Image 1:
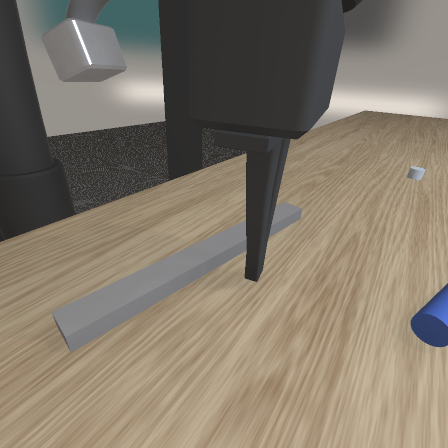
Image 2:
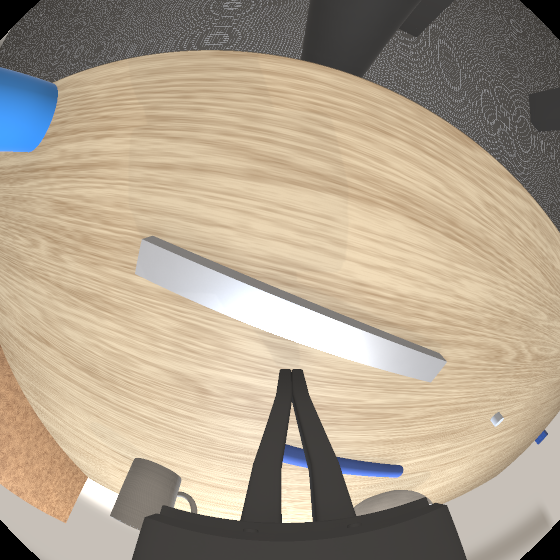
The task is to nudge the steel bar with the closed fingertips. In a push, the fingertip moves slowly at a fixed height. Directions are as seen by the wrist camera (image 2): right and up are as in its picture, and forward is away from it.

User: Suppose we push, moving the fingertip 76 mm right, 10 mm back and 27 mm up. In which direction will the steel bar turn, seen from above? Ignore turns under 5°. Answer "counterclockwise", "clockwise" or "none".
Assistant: counterclockwise

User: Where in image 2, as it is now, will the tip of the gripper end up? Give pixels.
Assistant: (404, 334)

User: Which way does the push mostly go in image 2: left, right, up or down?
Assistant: right
